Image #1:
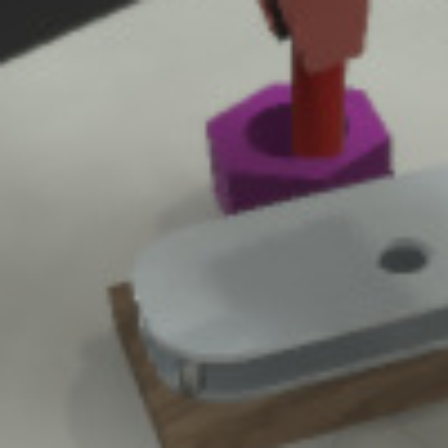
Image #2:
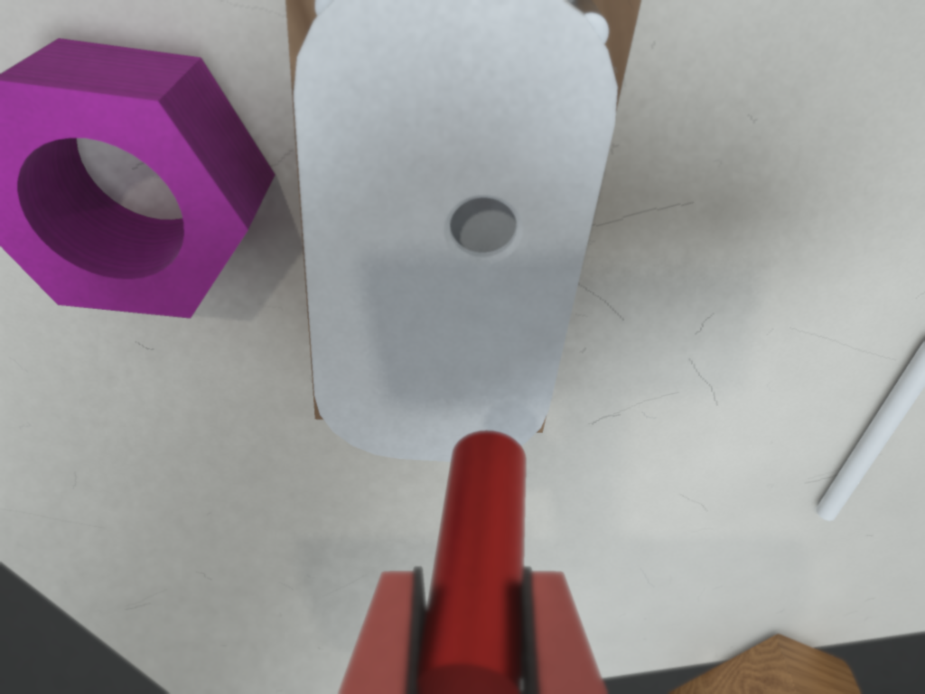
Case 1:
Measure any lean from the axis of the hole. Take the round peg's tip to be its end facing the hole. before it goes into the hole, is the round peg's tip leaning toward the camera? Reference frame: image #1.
yes
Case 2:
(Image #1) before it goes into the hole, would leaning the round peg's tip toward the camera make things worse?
yes
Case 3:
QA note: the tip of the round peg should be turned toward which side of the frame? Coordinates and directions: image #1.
Right
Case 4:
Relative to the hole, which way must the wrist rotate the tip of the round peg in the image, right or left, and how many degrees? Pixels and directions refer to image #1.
Right, 5 degrees
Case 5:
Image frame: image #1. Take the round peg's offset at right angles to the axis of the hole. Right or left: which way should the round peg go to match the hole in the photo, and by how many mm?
Right, 15.4 mm
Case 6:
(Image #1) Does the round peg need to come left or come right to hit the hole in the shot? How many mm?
Right, 15.4 mm
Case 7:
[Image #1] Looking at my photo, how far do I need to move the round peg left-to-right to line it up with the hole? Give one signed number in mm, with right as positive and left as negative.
+15.4 mm
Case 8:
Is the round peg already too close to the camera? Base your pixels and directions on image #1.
Yes
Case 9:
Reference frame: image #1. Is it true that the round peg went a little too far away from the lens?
No
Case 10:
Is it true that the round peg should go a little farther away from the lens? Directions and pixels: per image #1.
Yes
